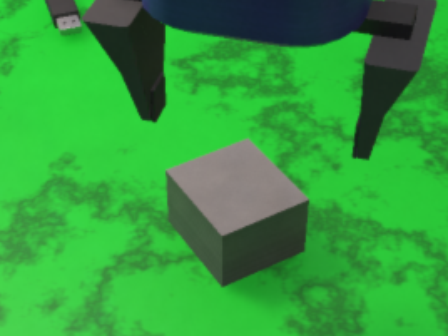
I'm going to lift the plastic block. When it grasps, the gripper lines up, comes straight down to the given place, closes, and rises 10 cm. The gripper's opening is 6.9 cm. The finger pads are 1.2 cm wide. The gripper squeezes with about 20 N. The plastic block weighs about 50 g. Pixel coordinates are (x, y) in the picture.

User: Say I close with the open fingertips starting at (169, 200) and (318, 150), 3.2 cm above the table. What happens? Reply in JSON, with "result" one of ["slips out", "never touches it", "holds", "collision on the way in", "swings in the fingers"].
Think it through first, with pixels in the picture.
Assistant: Way in: clear.
Between the pads: nothing. They close 0.2 cm short of it.
Answer: {"result": "never touches it"}
